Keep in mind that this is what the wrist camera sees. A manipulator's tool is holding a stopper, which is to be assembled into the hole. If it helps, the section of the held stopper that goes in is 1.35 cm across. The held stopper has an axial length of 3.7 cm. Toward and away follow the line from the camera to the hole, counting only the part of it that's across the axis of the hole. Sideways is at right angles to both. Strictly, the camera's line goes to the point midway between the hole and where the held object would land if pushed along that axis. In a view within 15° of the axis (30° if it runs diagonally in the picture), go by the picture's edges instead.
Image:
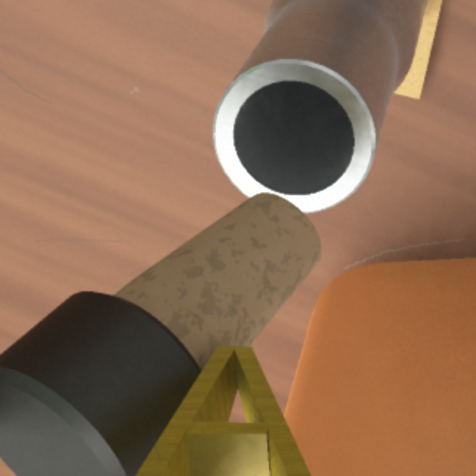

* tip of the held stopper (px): [283, 231]
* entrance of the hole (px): [293, 139]
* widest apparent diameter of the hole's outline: 123 px
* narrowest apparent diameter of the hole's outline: 113 px
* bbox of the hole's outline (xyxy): [232, 80, 354, 195]
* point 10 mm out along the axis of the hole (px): [280, 168]
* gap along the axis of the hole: 12.1 mm
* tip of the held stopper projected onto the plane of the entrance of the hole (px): [299, 192]
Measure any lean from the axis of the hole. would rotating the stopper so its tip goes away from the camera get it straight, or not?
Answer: yes
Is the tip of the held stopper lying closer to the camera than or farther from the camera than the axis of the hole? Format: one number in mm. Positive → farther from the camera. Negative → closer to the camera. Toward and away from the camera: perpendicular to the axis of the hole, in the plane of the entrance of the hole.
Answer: 5.9
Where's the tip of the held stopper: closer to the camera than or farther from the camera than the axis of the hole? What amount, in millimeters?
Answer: 5.9 mm farther
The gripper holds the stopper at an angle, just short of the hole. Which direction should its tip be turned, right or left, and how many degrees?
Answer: Left, 19.5 degrees
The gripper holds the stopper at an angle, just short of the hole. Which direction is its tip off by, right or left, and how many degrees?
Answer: Right, 19.5 degrees
